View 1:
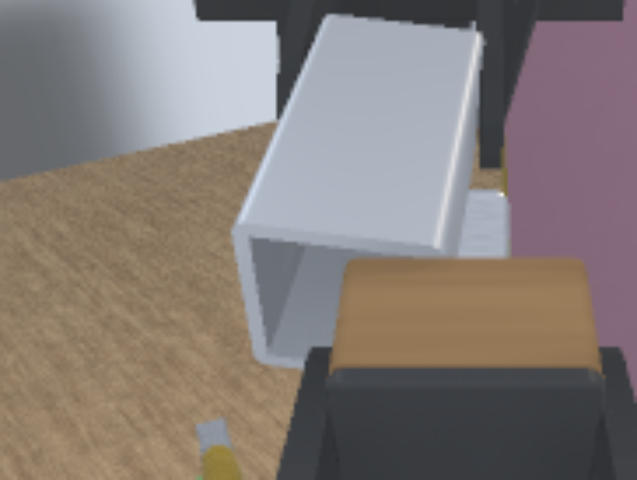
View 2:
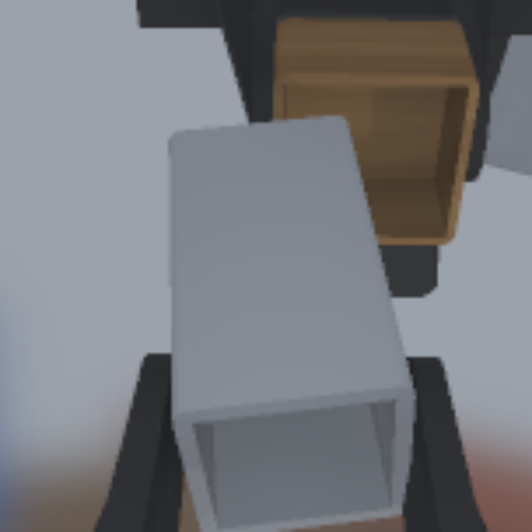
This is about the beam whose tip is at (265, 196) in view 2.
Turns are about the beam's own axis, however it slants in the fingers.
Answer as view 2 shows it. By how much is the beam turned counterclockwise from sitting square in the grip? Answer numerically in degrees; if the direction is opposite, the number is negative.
4

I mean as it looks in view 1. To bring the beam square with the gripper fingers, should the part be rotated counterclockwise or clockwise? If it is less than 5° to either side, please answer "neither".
neither
